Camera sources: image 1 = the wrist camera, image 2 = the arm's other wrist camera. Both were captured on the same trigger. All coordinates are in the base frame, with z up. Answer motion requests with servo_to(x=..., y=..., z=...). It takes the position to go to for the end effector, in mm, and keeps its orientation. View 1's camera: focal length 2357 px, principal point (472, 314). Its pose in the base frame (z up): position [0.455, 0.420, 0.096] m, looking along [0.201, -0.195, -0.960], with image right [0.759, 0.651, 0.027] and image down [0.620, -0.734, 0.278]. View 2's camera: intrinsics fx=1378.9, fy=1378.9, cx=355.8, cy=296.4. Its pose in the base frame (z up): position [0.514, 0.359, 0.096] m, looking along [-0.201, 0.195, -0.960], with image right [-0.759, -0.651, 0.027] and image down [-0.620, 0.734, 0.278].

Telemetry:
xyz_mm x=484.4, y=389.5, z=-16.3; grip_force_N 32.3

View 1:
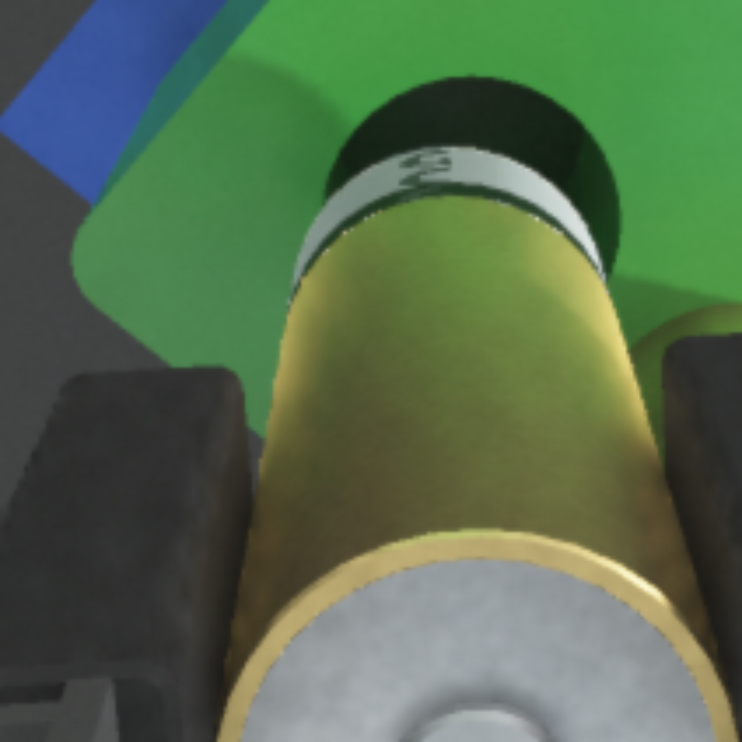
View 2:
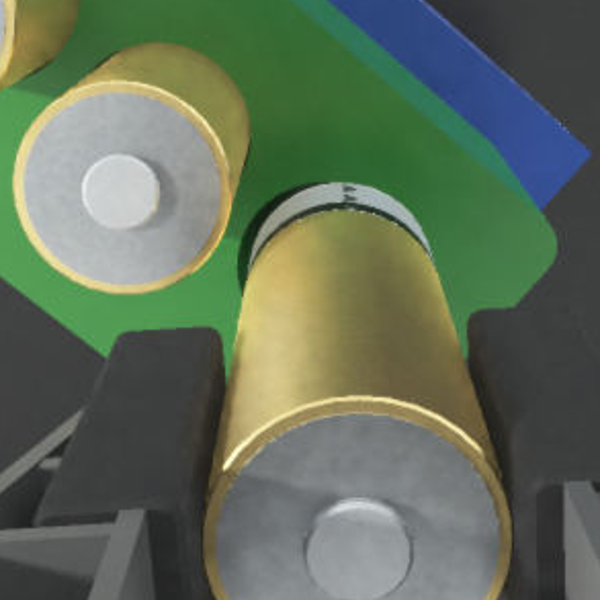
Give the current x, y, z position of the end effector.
x=484.4, y=389.5, z=-16.3
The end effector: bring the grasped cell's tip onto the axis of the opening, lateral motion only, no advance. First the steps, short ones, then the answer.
Now at x=484.4, y=389.5, z=-16.3
Move by x=-0.2, y=3.0, z=0.0
x: 484.4 - 0.2 = 484.2
y: 389.5 + 3.0 = 392.5
z: -16.3 + 0.0 = -16.3
Answer: servo_to(x=484.2, y=392.5, z=-16.3)
